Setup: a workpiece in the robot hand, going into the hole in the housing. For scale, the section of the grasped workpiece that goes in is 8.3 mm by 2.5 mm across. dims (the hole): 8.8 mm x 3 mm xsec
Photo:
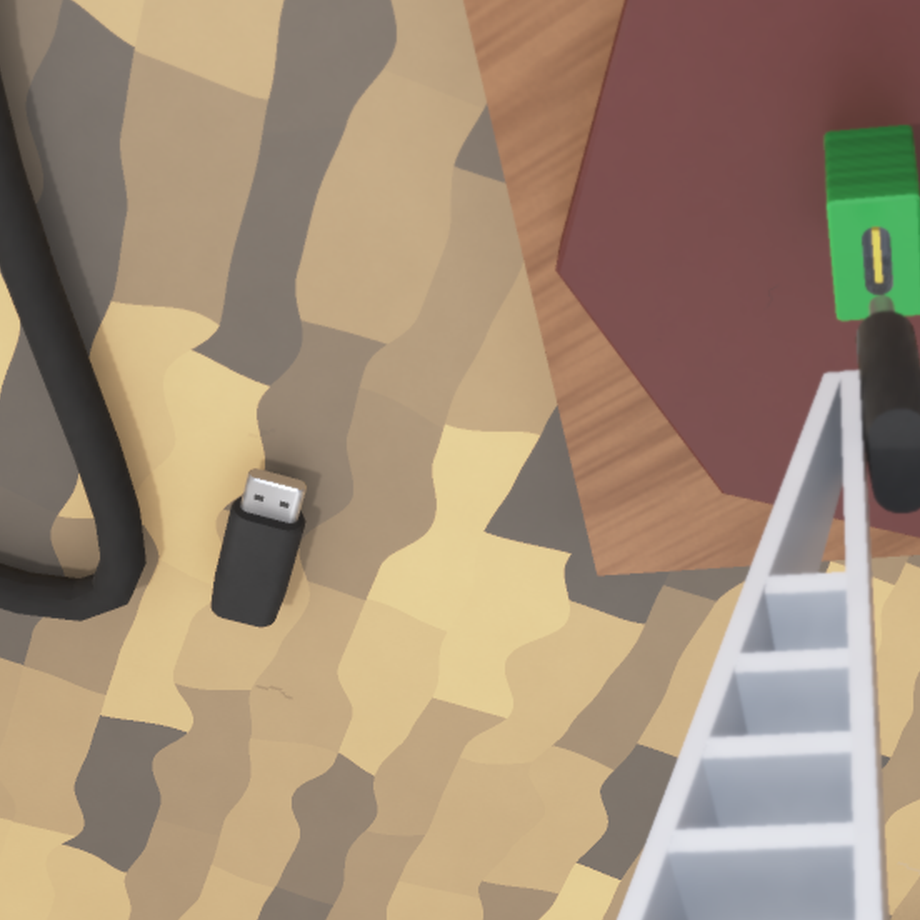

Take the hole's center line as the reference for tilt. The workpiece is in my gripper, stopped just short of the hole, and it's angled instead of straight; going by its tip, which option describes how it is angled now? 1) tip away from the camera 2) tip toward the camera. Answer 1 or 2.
1
